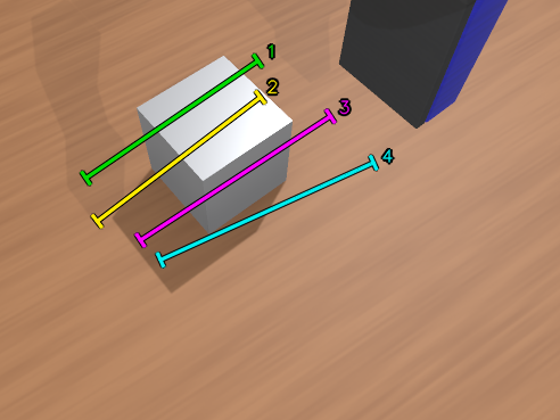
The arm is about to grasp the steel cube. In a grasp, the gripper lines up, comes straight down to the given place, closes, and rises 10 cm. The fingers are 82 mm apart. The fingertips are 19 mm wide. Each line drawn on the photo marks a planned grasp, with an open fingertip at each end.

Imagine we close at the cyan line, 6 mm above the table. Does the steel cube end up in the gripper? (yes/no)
no
